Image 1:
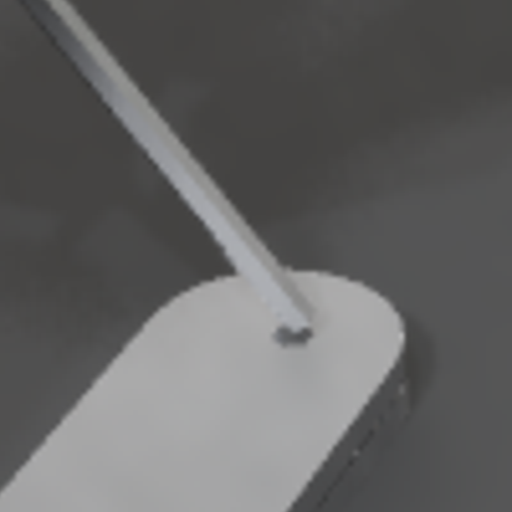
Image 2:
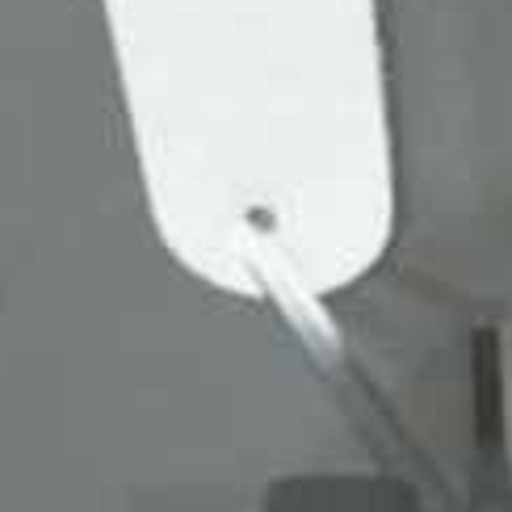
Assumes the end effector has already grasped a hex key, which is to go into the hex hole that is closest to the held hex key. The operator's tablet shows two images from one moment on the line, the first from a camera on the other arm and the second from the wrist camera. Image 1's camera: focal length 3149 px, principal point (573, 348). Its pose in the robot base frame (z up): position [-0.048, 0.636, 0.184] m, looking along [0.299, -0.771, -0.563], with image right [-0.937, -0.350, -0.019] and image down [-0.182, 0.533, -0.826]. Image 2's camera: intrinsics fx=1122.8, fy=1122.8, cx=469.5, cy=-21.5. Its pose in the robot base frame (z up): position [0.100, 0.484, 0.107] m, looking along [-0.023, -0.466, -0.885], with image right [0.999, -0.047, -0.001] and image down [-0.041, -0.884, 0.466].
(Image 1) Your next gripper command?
Swing the hex key's rear end 30° right, pivoting on its tip. Turn it 3° counterclockwise, as seen from its rear end. Shift the hex key 1.1 mm left and 0.8 mm to the far side. Then slide it straight in.
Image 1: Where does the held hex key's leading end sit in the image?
(302, 321)
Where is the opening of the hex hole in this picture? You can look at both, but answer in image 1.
(292, 335)
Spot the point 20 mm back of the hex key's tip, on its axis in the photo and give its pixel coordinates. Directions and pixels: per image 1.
(186, 177)
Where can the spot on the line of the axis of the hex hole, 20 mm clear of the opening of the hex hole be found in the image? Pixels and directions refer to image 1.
(278, 163)
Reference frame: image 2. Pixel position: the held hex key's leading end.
(245, 232)
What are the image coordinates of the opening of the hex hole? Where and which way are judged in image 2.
(260, 220)
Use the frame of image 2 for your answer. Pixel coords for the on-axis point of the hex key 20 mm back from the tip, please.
(302, 315)
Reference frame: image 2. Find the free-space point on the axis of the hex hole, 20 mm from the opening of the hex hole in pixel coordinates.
(225, 356)
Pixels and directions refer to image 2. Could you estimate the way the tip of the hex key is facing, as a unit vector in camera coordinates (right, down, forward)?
[-0.45, -0.20, 0.87]
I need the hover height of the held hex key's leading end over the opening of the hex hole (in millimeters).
2.0
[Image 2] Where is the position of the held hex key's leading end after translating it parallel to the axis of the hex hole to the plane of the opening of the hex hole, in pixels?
(248, 220)
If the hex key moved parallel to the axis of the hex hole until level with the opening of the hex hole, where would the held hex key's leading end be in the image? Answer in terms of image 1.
(304, 338)
